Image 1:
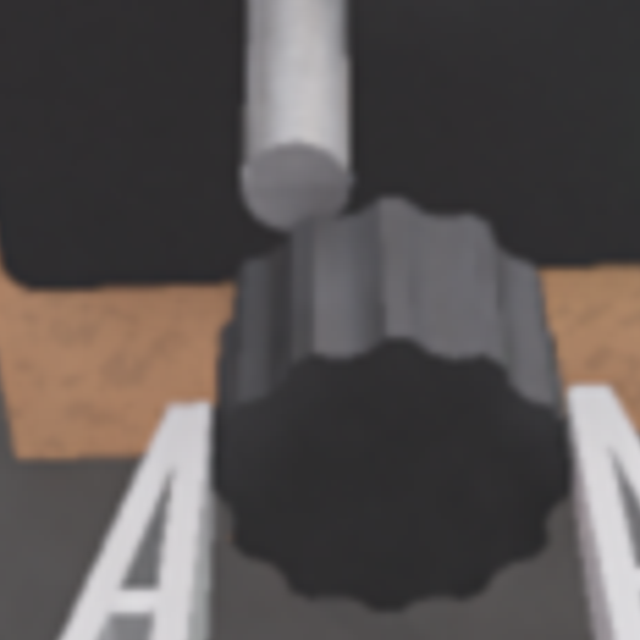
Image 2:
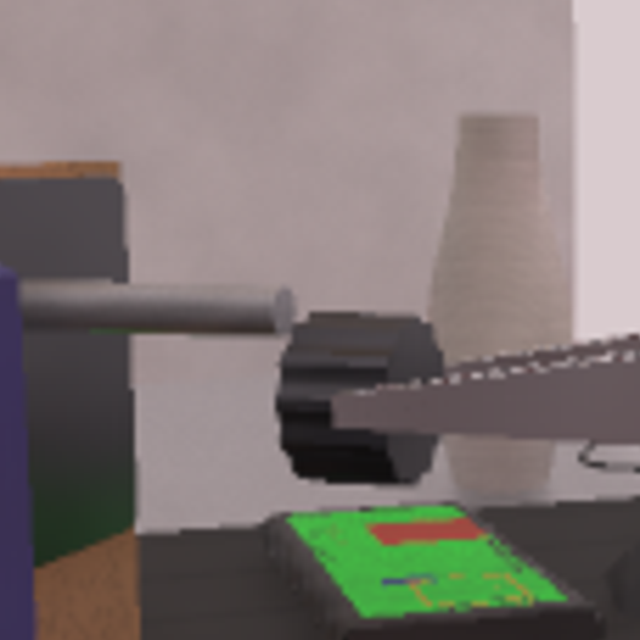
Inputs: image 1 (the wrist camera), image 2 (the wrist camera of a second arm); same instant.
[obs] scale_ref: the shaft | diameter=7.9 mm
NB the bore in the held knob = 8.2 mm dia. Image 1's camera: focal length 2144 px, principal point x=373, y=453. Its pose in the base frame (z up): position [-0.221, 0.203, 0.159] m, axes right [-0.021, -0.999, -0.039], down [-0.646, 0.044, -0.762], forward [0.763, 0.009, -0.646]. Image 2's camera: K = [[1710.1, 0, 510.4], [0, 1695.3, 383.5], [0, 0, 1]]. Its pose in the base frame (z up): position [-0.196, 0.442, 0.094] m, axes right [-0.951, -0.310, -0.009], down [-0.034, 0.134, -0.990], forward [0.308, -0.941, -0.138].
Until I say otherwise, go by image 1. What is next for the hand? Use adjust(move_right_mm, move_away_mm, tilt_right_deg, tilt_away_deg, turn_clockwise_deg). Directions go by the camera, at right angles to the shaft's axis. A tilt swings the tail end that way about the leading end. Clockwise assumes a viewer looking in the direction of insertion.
adjust(-6.7, -13.6, 0, 0, 0)
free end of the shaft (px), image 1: x=296, y=186
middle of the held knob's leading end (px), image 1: x=386, y=340
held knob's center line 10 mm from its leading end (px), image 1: x=390, y=421
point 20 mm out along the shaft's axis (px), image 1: x=294, y=349
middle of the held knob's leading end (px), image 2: x=312, y=396
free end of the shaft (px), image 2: x=284, y=311
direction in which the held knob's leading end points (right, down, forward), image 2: [-0.95, -0.03, 0.31]
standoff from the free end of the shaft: 1 mm
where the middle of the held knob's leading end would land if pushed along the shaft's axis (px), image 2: x=304, y=396
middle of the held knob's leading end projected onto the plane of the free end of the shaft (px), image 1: x=386, y=330

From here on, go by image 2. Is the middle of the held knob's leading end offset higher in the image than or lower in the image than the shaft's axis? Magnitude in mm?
13 mm lower

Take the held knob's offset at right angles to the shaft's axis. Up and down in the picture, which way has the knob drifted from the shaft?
Down

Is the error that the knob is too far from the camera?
Yes

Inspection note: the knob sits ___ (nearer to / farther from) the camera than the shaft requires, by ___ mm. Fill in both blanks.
Farther from, 8 mm
